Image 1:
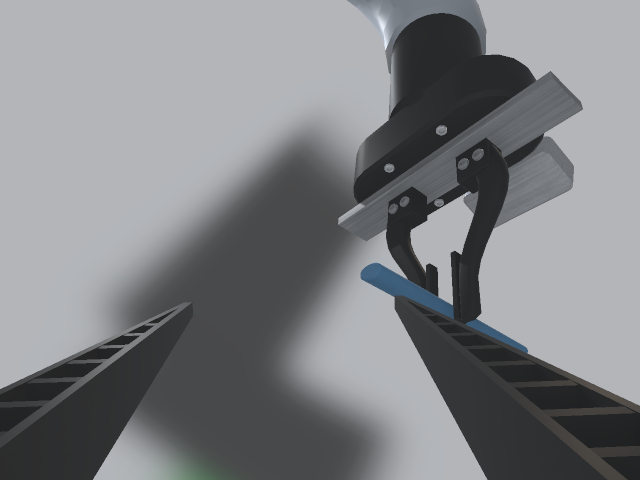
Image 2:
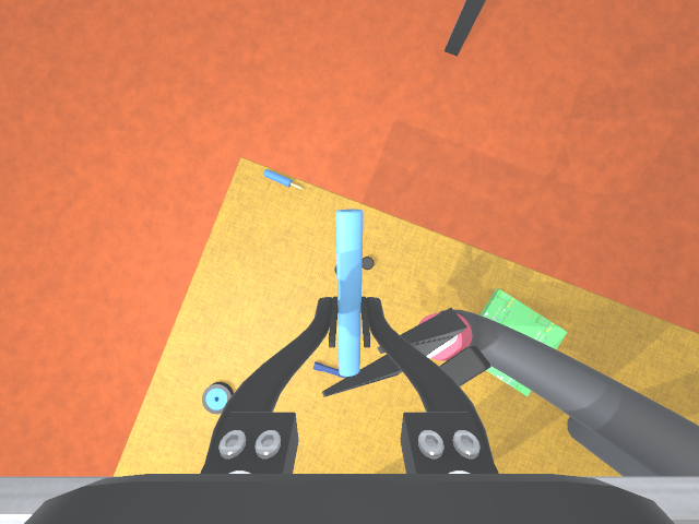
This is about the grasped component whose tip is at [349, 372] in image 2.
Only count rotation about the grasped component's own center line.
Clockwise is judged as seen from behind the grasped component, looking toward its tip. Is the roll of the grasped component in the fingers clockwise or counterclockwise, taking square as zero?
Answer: Counterclockwise
